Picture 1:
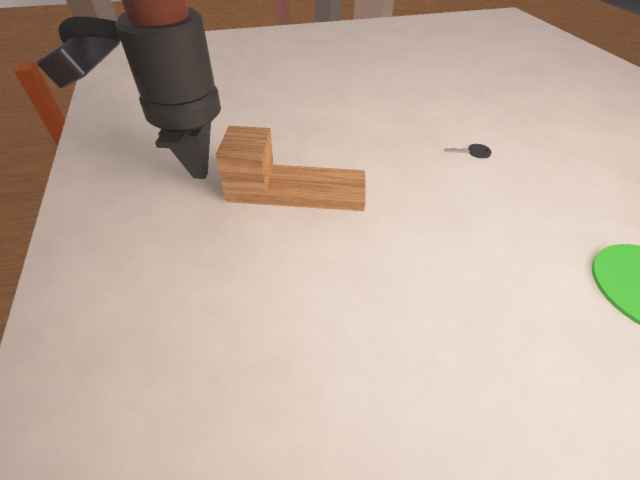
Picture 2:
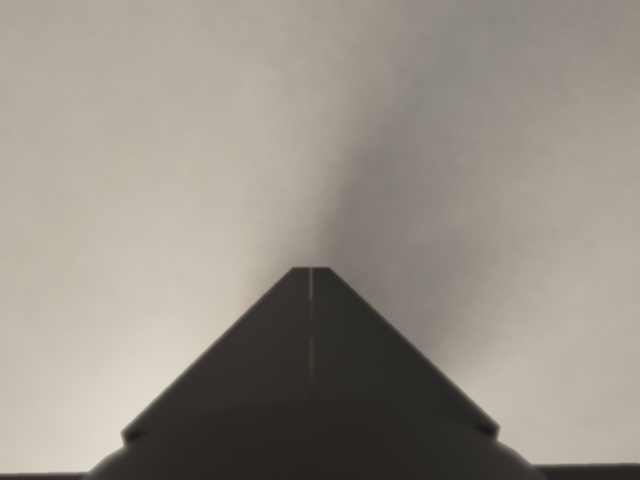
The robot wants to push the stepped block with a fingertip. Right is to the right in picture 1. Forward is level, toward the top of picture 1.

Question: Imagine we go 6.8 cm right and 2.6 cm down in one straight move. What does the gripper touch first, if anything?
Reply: The stepped block
